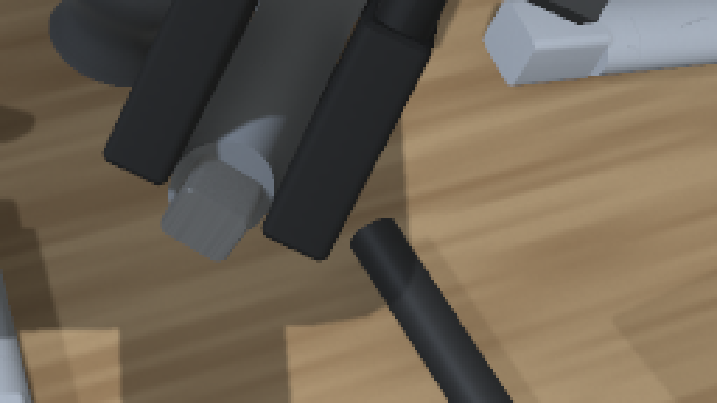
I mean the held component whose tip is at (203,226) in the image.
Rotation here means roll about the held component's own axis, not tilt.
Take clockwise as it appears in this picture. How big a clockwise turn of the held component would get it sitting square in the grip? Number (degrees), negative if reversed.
-7
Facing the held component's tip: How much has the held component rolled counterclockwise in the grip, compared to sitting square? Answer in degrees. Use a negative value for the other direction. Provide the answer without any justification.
-7
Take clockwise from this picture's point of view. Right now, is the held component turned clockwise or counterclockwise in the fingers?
Clockwise
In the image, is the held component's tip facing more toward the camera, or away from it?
Toward
